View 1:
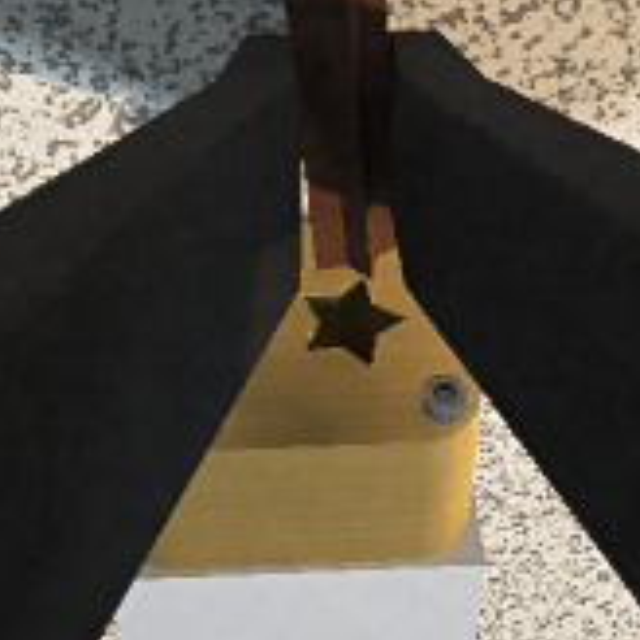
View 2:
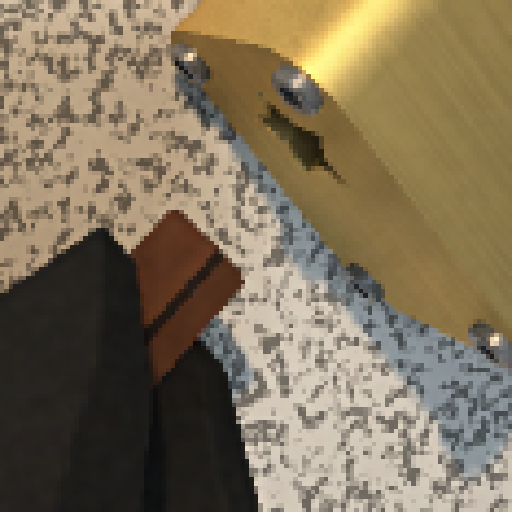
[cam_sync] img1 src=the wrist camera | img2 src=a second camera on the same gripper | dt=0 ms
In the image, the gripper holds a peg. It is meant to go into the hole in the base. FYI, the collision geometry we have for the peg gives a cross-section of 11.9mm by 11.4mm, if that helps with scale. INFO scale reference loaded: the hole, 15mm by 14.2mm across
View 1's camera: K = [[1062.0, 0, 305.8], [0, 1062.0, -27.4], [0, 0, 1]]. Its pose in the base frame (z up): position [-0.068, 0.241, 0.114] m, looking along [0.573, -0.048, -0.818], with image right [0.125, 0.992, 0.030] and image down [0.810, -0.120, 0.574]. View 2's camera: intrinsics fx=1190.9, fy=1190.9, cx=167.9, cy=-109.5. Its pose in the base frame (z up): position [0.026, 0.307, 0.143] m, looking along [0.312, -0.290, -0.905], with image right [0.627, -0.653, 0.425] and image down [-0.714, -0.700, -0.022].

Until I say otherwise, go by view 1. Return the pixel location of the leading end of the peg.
(355, 251)
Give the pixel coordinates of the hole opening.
(349, 319)
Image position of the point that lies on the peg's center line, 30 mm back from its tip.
(337, 62)
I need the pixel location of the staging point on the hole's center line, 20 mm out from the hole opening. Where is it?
(349, 222)
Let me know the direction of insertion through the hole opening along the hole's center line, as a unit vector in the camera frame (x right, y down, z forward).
[0.02, 0.82, 0.57]
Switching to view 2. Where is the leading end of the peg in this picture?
(208, 239)
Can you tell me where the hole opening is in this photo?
(297, 141)
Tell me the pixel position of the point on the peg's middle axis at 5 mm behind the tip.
(178, 272)
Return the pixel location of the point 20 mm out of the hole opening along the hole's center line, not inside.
(182, 265)
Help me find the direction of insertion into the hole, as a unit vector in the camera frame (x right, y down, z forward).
[0.69, -0.64, 0.34]
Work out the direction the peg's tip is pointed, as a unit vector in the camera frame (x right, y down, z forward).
[0.69, -0.69, 0.23]
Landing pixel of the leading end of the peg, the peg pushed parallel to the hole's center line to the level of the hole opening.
(300, 139)
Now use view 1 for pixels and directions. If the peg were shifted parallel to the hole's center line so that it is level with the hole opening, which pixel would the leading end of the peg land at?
(354, 328)
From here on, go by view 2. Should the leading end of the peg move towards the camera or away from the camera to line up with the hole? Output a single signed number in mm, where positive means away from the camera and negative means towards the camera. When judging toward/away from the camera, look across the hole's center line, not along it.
1.6
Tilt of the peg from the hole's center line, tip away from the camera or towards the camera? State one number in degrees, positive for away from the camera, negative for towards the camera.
-7.0
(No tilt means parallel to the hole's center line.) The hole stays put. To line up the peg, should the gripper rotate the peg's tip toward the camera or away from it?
Rotate the tip 7.0° away from the camera.
